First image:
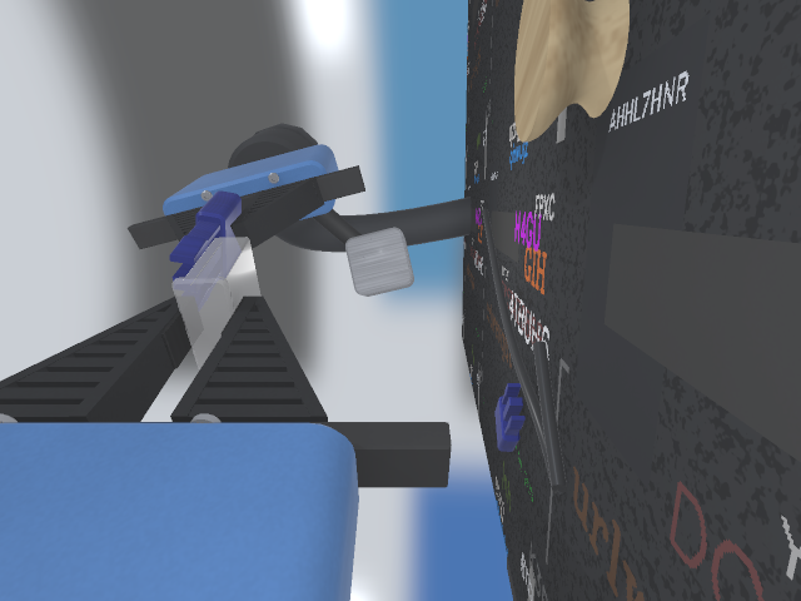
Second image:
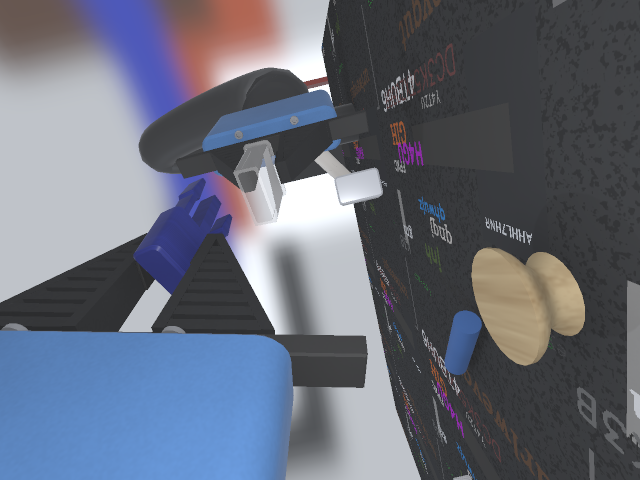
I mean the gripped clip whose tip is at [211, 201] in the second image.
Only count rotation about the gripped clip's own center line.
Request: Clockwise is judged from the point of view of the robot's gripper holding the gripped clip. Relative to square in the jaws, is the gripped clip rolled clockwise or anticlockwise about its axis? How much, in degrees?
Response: anticlockwise, 24.6 degrees

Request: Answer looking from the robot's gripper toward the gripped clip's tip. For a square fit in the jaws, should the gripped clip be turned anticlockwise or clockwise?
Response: clockwise
